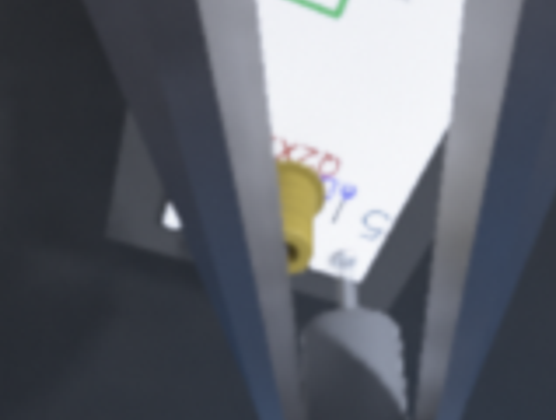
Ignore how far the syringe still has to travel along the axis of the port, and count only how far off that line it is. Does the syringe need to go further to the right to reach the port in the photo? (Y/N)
N
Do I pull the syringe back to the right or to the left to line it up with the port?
left
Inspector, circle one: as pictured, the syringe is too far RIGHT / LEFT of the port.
Right
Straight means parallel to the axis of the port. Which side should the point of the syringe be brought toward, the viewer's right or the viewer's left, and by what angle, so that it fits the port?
The viewer's right, 4°
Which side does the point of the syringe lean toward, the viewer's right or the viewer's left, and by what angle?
The viewer's left, 4°
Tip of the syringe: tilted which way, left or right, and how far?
4° to the left
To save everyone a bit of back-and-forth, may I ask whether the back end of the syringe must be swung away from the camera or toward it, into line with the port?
Toward
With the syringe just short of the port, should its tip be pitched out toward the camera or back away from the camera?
Back away from the camera
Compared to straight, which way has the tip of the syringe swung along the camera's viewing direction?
Toward the camera
